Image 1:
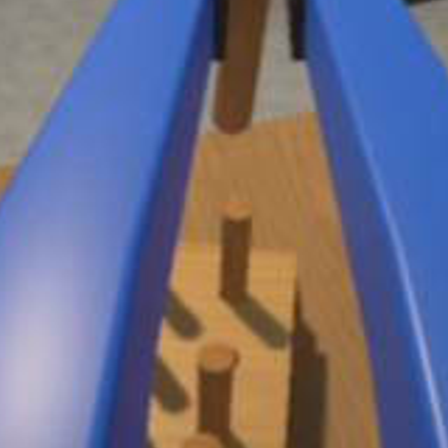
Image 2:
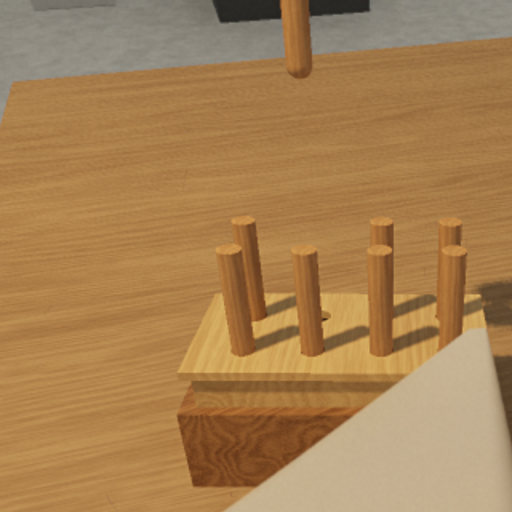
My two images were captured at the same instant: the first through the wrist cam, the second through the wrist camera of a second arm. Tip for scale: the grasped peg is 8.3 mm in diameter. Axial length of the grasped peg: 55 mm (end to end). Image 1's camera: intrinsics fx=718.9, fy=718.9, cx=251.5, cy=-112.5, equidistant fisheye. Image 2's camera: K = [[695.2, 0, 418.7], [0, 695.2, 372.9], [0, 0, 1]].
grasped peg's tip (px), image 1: (230, 130)
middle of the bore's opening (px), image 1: (223, 358)
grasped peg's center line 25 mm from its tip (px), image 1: (243, 28)
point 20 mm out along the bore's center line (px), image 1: (225, 319)
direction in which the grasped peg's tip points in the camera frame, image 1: [-0.12, 0.93, 0.34]
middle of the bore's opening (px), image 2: (319, 316)
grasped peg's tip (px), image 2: (300, 78)
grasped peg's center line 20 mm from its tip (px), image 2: (295, 7)
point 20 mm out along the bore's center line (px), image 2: (316, 269)
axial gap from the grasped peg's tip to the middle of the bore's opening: 86.7 mm
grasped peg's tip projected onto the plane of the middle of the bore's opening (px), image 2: (318, 317)
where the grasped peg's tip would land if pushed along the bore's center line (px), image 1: (220, 357)
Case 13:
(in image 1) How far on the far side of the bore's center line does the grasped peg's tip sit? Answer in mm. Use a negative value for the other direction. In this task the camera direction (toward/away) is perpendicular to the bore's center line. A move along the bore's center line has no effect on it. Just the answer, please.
0.3
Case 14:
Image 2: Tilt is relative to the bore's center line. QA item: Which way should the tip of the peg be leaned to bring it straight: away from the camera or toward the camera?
The tip should be leaned 3.9° away from the camera.
